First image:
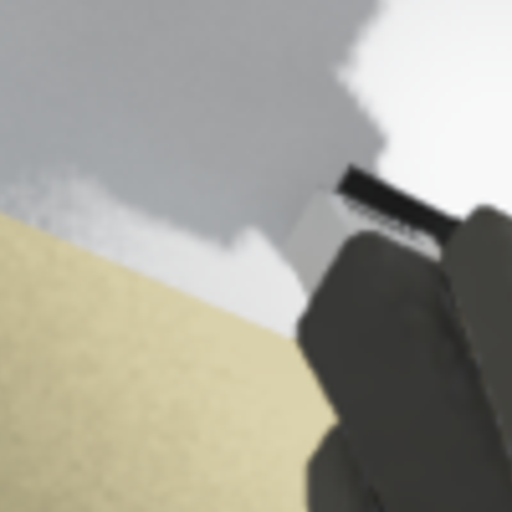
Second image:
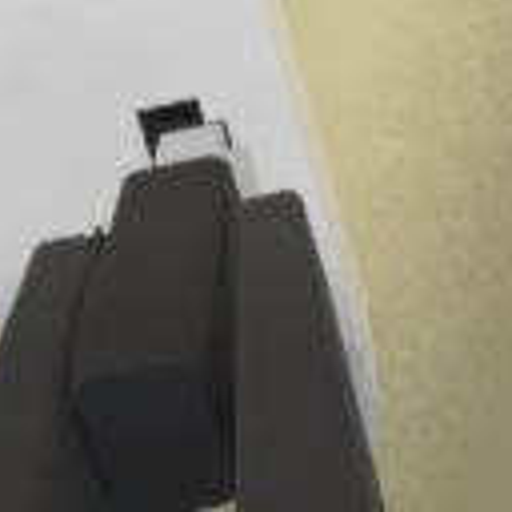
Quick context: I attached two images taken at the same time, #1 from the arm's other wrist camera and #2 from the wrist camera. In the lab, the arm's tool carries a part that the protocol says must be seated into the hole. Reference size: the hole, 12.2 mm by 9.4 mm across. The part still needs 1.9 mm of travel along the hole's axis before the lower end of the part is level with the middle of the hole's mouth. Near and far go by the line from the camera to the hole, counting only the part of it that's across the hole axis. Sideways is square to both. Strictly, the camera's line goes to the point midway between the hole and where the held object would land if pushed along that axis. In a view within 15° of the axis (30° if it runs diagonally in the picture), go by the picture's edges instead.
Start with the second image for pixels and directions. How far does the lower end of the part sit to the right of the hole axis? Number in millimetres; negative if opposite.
2.9
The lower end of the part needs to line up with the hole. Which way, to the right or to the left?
left
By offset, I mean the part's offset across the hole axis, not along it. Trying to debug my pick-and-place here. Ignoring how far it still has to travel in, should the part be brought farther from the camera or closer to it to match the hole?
Closer
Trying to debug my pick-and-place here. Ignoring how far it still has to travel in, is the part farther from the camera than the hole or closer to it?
Farther
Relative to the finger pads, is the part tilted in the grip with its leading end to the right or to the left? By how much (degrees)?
right, 2.1°
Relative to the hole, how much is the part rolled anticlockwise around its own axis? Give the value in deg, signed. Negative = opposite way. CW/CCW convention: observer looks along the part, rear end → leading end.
0.0
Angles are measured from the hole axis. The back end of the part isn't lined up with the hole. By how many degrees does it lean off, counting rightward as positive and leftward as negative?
-1.9°
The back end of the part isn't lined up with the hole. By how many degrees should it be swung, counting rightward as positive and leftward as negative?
+1.9°
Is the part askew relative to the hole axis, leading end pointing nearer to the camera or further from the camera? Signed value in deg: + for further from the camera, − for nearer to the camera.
-0.8
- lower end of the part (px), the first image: (355, 243)
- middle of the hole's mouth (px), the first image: (387, 225)
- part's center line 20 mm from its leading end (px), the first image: (424, 347)
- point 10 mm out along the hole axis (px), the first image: (418, 276)
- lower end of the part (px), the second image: (204, 174)
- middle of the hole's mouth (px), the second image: (180, 152)
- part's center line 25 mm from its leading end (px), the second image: (186, 277)
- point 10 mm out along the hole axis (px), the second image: (176, 187)
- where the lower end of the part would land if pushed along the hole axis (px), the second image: (205, 168)
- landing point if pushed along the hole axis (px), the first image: (350, 234)
